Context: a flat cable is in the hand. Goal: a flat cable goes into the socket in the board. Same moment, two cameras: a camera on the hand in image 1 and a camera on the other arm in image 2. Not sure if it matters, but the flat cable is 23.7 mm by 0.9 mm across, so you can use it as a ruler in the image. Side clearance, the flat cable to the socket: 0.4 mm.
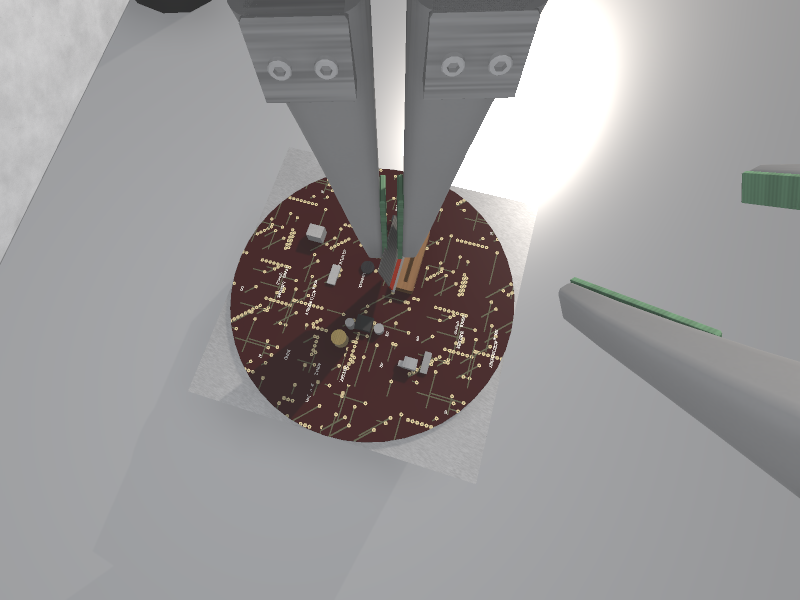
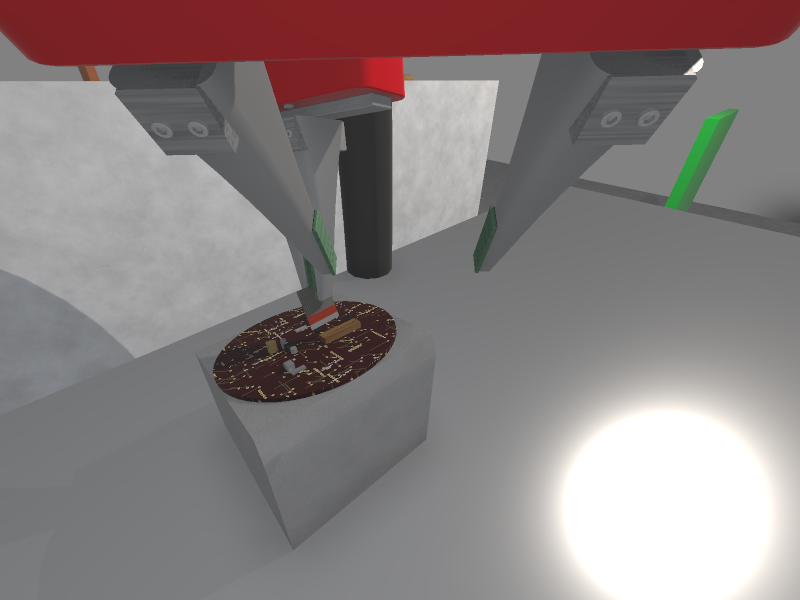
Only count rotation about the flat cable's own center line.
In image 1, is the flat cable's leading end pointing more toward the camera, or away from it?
away
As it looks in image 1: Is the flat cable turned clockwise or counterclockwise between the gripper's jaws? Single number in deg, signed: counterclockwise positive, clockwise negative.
-17
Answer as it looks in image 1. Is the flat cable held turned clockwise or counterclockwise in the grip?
clockwise
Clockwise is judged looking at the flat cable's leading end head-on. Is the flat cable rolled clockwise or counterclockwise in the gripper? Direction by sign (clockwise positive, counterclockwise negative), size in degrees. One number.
-17
